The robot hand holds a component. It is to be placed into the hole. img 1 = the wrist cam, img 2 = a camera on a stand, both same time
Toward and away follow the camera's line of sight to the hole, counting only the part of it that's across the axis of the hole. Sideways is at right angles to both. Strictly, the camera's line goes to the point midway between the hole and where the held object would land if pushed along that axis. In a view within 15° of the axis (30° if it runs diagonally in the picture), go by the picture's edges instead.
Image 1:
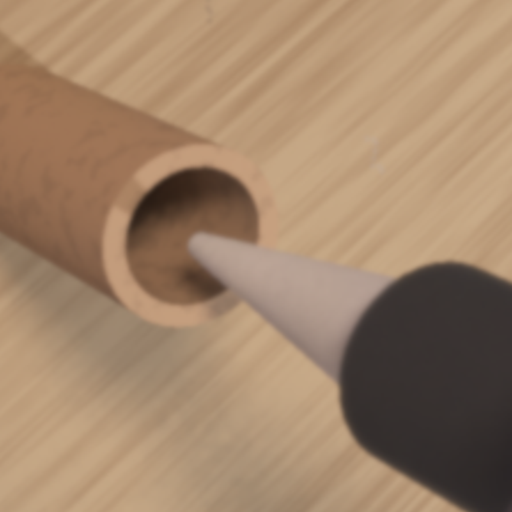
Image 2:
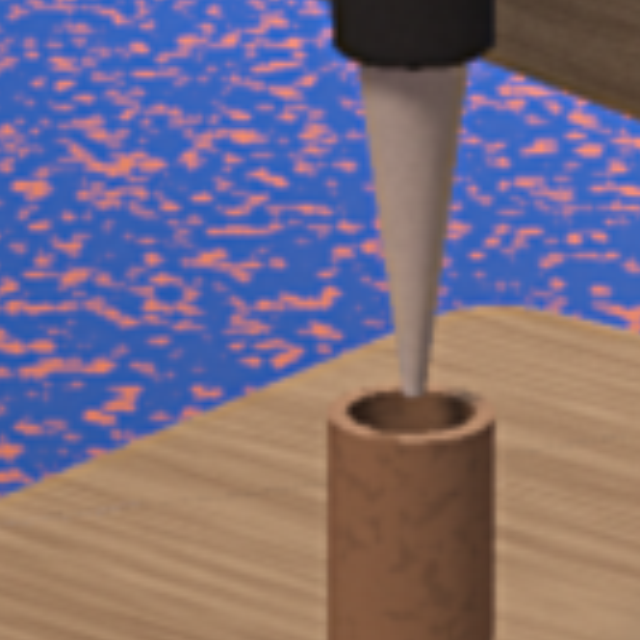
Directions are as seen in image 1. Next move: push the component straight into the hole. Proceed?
Yes. It's lined up and straight, so slide it straight in.
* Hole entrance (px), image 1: (194,236)
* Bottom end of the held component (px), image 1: (200,245)
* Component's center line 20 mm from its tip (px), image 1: (313,303)
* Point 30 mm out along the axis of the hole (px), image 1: (368,325)
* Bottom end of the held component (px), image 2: (414,392)
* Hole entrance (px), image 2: (410,411)
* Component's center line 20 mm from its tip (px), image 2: (413,209)
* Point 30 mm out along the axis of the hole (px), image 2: (410,136)
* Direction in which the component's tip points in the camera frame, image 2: [0.04, 0.96, 0.28]
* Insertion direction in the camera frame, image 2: [0.04, 0.96, 0.28]
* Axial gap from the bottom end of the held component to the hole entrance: 2 mm
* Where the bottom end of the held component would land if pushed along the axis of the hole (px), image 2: (414,413)
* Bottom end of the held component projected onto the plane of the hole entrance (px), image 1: (188,239)
